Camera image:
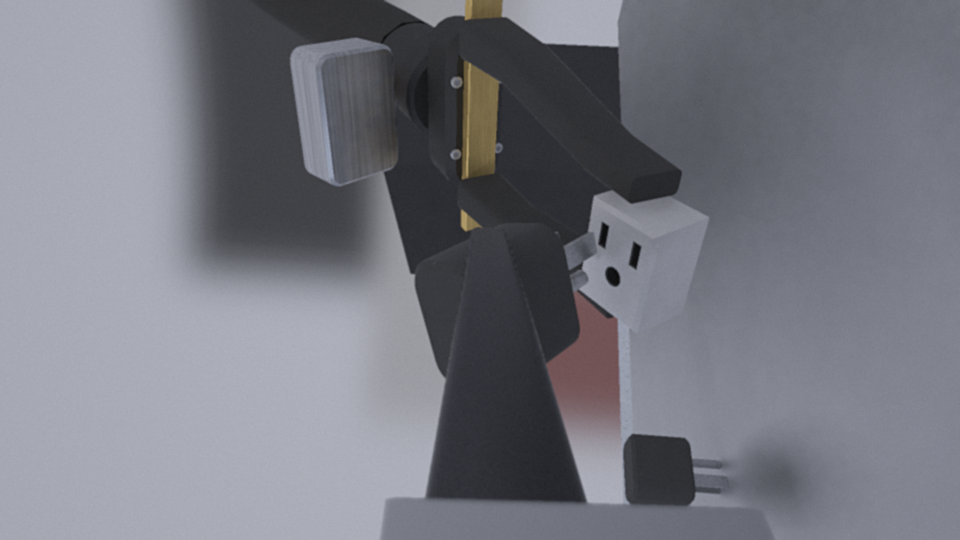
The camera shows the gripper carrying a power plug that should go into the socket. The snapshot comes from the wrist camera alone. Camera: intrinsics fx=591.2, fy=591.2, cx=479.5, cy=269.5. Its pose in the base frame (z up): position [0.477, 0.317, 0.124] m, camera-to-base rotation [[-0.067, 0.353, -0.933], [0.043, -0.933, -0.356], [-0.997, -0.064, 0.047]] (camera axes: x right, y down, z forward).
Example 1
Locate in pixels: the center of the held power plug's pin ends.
[579, 258]
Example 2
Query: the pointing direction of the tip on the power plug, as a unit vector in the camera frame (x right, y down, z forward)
[0.69, -0.36, 0.63]
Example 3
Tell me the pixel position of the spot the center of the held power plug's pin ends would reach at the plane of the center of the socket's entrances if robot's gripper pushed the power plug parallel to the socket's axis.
[600, 250]
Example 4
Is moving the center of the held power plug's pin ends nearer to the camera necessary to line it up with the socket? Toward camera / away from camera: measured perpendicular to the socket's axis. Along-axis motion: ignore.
yes
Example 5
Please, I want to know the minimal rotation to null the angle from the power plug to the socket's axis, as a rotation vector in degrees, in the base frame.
[-1, -13, -1]
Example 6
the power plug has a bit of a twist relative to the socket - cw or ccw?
ccw
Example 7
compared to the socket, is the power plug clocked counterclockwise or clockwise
counterclockwise
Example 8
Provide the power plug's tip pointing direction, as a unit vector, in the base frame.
[-0.76, 0.14, -0.64]
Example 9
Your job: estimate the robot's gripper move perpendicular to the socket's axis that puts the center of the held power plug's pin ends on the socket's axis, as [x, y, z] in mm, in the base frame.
[5.1, -1.0, -4.0]
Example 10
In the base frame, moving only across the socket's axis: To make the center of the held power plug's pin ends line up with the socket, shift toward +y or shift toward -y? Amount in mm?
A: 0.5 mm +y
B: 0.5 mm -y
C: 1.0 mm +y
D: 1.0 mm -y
D
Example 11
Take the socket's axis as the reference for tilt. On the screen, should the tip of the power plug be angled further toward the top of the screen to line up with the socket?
No
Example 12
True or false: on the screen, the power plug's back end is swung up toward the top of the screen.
False
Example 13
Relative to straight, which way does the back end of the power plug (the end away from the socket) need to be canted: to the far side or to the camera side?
Far side
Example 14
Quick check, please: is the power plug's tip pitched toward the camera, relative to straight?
No
